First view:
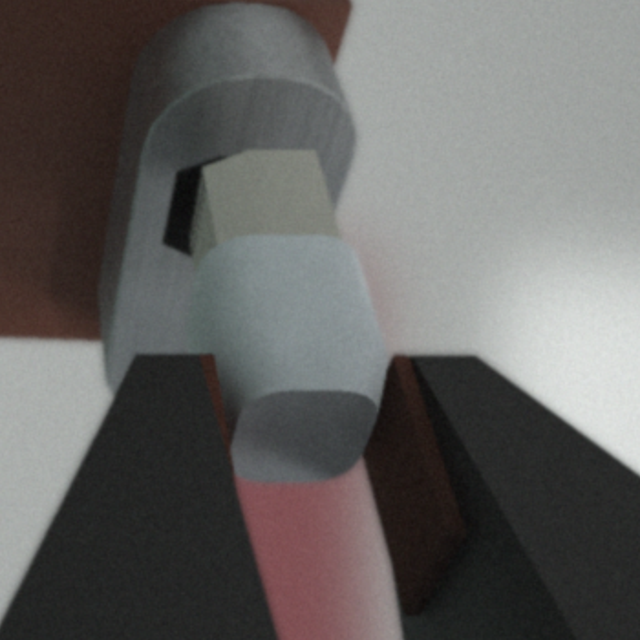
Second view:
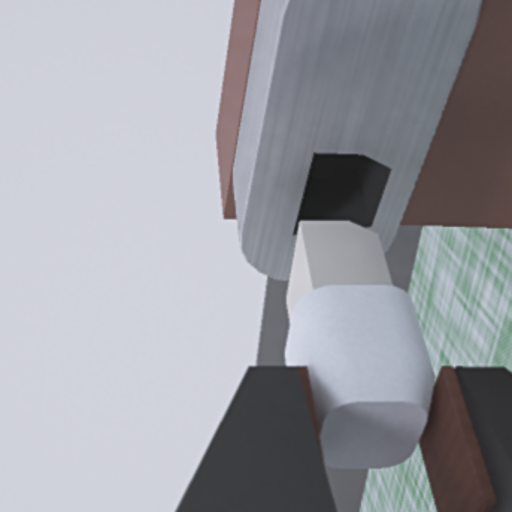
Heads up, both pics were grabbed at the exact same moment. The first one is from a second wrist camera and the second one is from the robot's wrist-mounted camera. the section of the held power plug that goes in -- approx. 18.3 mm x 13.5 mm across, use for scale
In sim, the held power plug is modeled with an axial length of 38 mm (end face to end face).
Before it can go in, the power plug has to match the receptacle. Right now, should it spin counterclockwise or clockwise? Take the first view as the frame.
clockwise
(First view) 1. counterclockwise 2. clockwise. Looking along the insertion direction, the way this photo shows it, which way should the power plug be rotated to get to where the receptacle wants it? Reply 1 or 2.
2
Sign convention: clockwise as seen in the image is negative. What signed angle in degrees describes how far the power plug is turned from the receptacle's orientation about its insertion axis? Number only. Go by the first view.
2.9
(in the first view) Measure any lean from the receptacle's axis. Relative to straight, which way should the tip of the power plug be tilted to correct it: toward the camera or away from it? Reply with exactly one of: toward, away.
away
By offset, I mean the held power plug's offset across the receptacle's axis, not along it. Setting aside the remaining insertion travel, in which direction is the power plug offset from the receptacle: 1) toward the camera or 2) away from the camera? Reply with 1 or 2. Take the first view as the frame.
1
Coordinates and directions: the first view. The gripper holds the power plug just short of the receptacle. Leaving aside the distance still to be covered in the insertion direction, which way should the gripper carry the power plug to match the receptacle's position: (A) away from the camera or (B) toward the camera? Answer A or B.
A
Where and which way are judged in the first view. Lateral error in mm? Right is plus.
4.0 mm
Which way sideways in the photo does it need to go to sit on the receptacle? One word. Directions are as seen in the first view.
left
